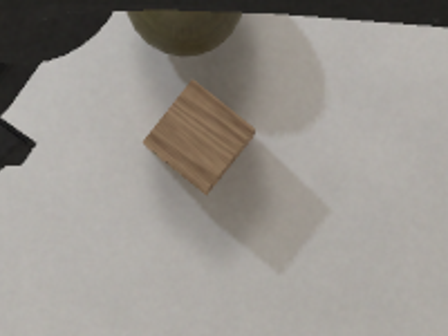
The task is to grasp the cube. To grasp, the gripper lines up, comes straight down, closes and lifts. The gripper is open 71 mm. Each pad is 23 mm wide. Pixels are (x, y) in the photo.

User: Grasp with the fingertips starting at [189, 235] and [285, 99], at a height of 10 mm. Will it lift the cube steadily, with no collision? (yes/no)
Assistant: yes
